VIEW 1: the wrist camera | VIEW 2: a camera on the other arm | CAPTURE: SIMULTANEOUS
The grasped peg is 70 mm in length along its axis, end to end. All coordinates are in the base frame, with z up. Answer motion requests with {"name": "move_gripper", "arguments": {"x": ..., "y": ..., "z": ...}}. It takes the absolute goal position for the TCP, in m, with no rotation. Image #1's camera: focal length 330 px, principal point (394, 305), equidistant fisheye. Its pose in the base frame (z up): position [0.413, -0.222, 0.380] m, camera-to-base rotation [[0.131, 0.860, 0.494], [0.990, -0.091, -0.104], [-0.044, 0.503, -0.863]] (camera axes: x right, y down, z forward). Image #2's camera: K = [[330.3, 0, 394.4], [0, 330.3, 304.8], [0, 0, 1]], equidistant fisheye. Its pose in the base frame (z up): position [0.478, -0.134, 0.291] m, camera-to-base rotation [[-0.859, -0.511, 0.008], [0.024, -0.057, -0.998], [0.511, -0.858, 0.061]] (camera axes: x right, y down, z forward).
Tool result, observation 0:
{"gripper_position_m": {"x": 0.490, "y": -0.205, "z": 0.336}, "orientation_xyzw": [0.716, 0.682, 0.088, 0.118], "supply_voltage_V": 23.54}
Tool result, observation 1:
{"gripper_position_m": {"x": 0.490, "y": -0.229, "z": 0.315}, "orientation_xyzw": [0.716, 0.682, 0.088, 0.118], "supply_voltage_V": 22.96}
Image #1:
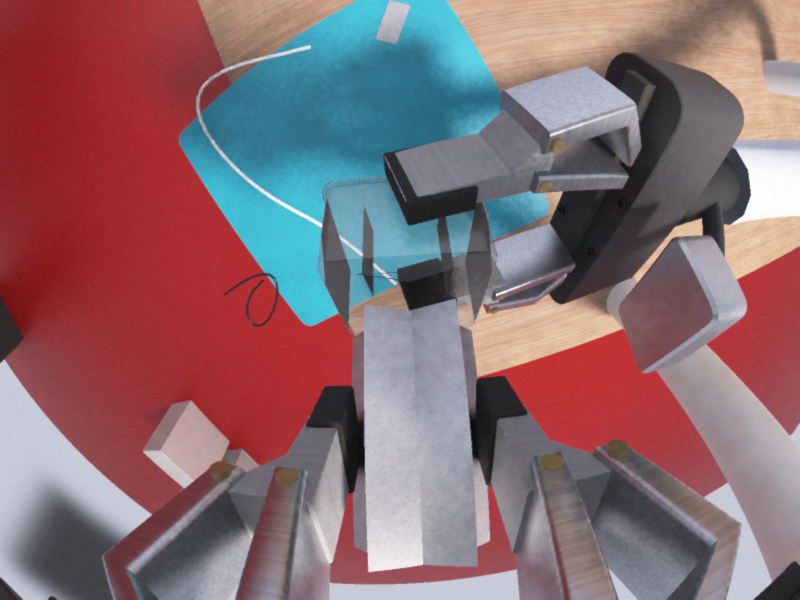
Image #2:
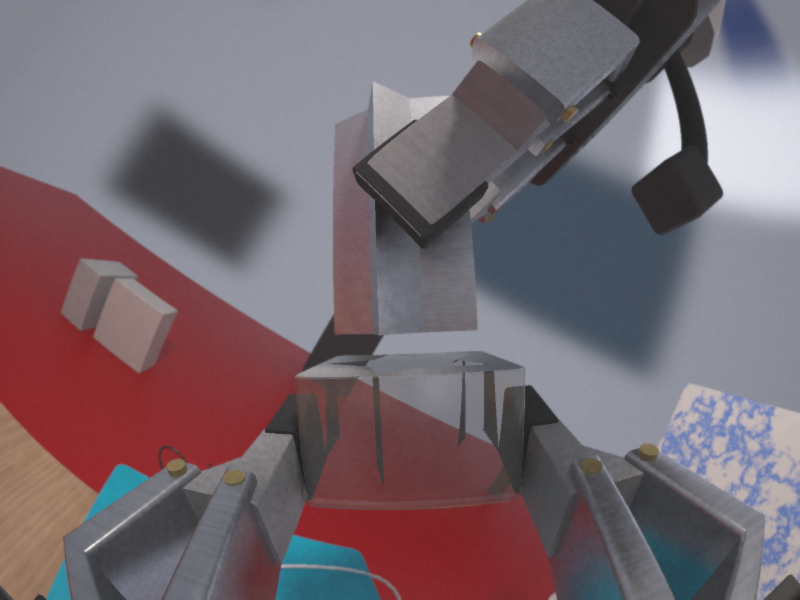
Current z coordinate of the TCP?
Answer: 0.315

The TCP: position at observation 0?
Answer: {"x": 0.490, "y": -0.205, "z": 0.336}

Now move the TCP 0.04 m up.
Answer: {"name": "move_gripper", "arguments": {"x": 0.490, "y": -0.229, "z": 0.355}}

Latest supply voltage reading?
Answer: 22.96 V
